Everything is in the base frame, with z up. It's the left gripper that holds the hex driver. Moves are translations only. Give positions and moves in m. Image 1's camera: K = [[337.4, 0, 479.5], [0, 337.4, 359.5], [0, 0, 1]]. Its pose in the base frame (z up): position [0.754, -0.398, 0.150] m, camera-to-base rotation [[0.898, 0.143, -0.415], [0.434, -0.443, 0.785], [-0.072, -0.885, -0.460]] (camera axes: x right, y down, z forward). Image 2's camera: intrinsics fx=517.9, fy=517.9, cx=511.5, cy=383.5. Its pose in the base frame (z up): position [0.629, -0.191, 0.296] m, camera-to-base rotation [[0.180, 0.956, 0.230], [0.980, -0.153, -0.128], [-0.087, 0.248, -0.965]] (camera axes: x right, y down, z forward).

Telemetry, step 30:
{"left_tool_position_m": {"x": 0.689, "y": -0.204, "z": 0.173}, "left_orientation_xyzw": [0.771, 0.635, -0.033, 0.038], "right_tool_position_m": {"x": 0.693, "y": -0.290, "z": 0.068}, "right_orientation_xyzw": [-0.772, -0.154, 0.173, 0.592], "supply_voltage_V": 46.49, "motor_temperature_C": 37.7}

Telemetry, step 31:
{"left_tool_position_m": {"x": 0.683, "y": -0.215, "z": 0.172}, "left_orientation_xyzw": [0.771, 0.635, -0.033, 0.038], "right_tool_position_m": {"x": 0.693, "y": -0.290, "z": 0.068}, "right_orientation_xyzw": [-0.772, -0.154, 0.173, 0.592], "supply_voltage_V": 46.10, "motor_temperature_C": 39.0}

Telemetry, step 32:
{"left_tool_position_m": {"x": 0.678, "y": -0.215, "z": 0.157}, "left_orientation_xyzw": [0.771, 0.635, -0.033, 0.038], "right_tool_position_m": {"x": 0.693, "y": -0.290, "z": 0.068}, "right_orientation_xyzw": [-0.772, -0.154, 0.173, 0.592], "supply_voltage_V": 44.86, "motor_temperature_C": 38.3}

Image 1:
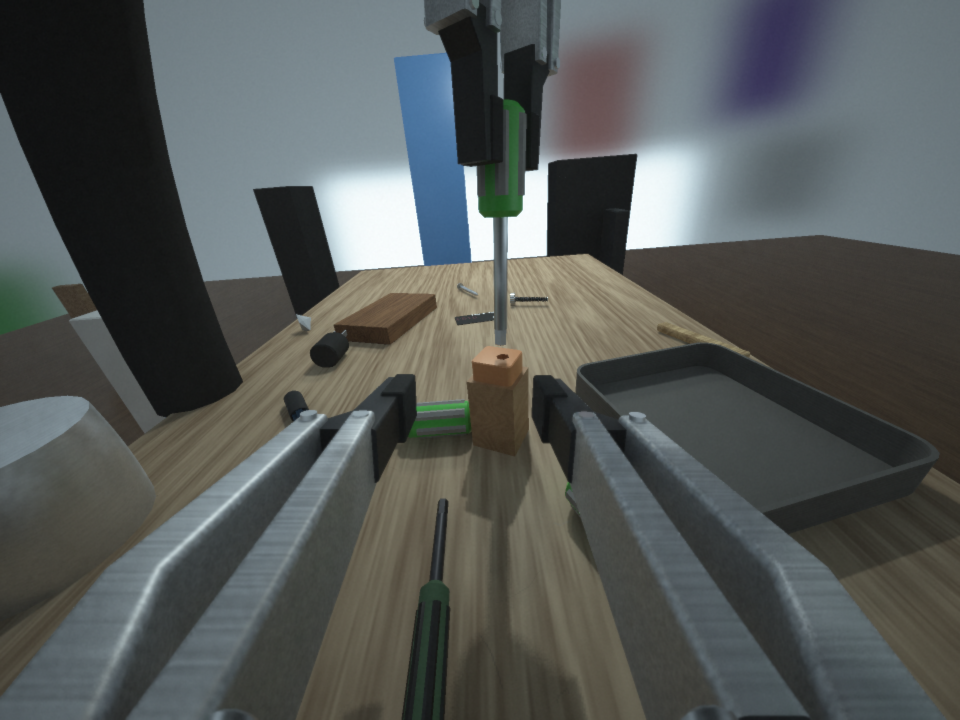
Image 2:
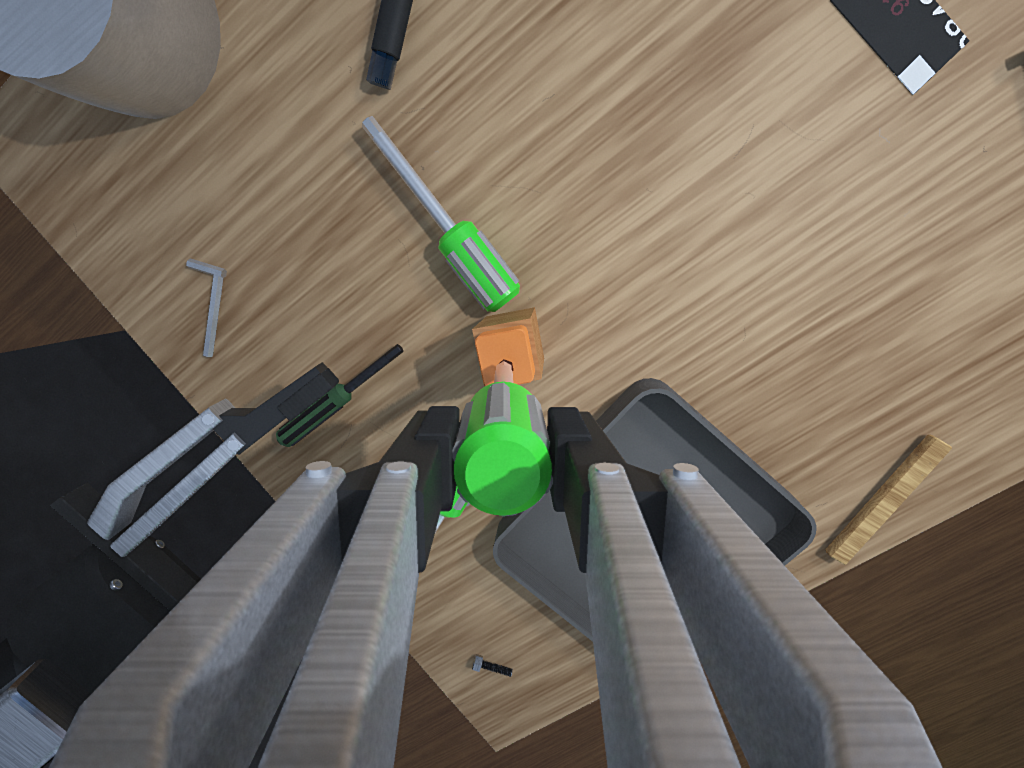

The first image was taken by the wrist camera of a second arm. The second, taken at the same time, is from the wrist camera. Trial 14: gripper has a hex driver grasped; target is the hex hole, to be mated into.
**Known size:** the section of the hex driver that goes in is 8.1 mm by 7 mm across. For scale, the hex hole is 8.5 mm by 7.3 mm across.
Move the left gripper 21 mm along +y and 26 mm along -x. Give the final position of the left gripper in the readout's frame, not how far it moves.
{"x": 0.652, "y": -0.194, "z": 0.157}
